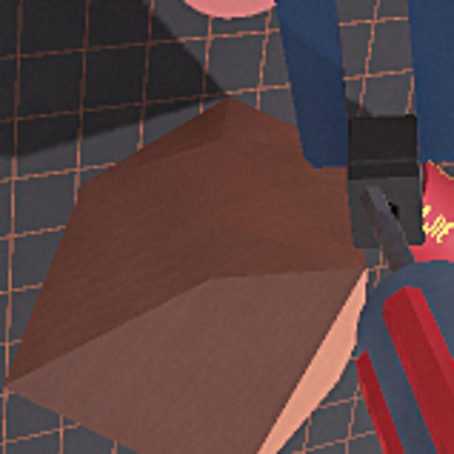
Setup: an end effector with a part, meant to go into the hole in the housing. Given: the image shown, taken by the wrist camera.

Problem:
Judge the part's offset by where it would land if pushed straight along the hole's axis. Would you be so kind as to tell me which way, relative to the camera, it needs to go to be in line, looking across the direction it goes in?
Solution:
Away from the camera
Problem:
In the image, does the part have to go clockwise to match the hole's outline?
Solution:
Yes.
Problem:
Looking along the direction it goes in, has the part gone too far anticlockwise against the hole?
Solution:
Yes
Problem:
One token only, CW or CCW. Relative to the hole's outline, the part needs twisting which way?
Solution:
CW
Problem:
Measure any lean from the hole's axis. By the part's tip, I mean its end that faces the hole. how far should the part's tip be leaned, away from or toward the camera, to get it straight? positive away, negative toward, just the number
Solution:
-5.7°
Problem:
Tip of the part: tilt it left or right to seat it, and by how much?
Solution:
Right by 8.6°
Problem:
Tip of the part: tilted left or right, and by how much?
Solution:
Left by 8.6°
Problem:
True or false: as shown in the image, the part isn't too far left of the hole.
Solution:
False
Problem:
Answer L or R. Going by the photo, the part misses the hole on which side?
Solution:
L
